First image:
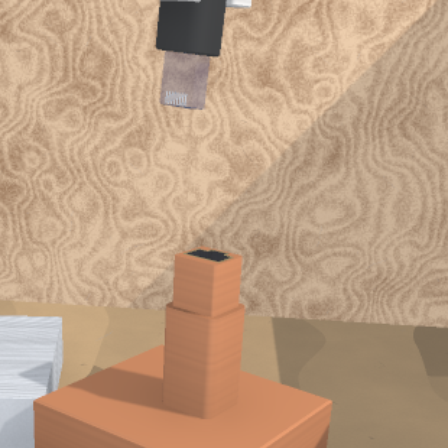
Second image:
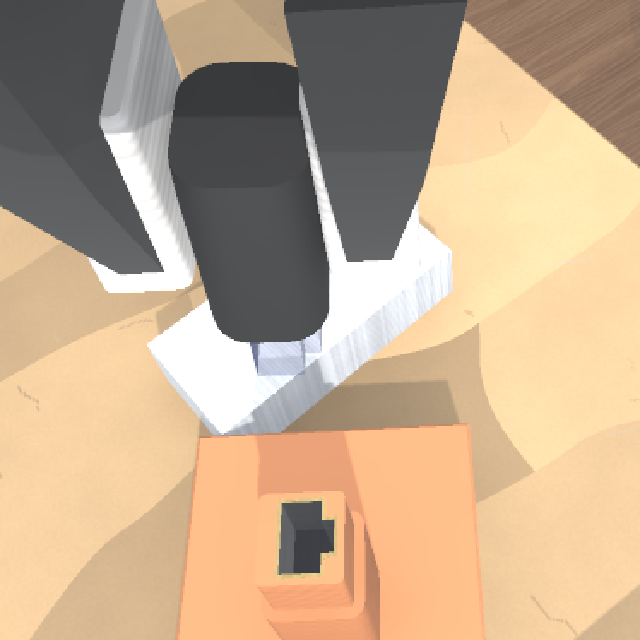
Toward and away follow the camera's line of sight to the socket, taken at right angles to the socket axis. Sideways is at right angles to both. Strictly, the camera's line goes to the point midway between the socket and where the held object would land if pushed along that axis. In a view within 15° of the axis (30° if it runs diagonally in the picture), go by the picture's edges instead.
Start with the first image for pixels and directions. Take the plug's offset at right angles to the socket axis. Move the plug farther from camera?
No
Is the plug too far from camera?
Yes
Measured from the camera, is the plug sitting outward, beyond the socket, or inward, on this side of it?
Outward
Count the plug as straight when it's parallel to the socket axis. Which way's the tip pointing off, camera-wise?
Toward the camera.
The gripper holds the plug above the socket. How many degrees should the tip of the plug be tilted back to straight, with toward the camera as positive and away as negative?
-3°
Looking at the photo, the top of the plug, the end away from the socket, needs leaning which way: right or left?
left
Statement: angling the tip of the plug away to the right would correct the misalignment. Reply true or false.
true
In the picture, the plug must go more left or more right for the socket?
More right
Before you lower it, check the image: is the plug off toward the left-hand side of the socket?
Yes
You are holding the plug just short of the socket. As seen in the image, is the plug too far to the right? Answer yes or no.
No
